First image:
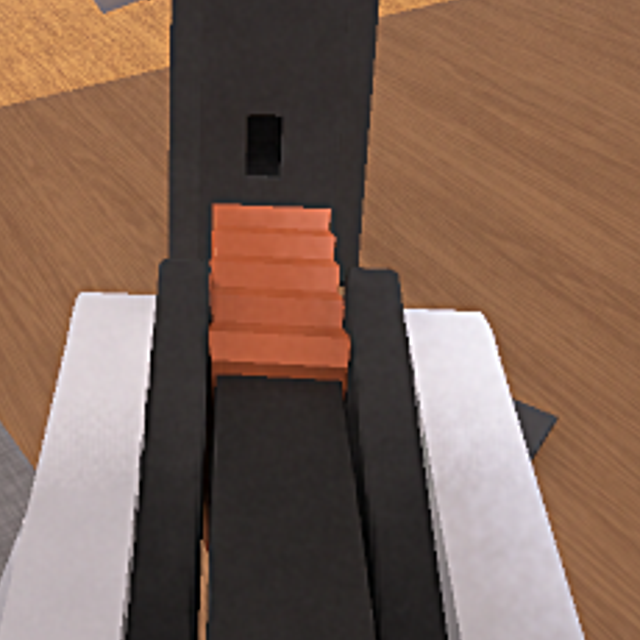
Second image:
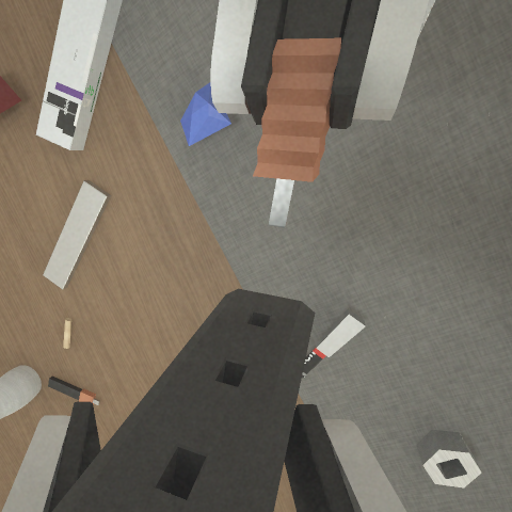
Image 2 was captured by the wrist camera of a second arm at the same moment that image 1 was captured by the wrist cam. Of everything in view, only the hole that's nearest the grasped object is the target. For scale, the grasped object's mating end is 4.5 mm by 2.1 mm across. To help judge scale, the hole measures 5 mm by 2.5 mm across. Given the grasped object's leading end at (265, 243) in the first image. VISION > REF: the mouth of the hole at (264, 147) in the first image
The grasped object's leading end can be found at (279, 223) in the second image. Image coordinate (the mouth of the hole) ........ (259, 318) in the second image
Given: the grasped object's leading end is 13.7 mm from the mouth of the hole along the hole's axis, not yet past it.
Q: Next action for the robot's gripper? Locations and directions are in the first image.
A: It's lined up and straight, so guide it straight in.
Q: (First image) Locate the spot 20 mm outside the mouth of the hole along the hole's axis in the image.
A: (270, 300)
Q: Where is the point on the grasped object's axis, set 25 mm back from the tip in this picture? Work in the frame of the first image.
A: (277, 558)
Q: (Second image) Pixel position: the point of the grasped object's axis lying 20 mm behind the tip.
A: (314, 42)
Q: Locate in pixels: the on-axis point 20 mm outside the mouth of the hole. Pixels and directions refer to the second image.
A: (287, 173)
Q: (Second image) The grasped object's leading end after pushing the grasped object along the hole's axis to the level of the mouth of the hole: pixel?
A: (260, 318)
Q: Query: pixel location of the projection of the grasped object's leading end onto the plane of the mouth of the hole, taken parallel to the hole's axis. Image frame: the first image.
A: (261, 147)
